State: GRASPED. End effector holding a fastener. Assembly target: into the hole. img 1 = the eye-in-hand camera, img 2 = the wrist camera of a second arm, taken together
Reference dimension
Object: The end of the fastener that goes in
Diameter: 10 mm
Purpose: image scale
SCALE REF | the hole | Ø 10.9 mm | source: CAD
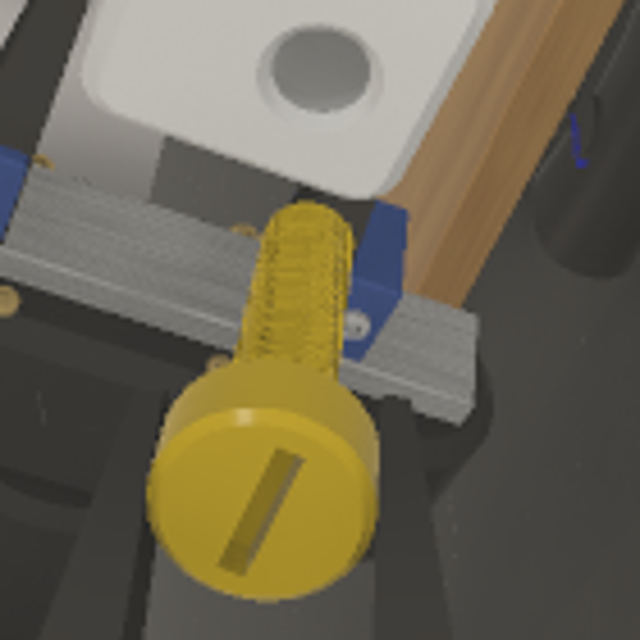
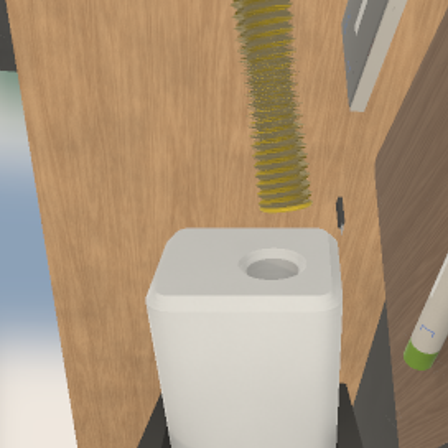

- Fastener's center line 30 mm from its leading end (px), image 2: (262, 13)
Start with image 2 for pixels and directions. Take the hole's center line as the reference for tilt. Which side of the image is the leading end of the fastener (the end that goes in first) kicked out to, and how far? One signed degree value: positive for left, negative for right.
-5.9°
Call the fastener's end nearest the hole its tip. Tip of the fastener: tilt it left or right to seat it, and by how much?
Left by 5.9°
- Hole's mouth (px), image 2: (272, 263)
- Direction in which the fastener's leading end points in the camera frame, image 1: [0.04, -0.52, 0.85]
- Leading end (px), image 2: (286, 207)
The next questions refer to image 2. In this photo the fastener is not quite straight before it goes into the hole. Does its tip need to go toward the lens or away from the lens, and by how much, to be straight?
Away from the lens, 13.2°
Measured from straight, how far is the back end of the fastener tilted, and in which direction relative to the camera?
13.2°, away from the camera
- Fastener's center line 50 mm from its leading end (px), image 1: (265, 486)
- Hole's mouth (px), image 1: (320, 79)
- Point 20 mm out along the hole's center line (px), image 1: (311, 189)
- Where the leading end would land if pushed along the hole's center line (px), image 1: (315, 155)
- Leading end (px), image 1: (308, 242)
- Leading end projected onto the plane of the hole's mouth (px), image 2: (287, 286)
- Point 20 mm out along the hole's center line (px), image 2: (269, 165)
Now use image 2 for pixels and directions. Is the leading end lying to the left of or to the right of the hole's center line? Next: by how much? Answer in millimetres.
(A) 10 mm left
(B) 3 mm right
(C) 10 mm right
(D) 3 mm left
B
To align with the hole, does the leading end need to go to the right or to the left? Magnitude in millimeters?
Left, 3 mm
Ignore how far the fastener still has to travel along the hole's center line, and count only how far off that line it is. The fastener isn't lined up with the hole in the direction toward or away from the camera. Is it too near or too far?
Too near
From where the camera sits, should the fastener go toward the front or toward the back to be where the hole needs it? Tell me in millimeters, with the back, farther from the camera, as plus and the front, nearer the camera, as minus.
+10 mm
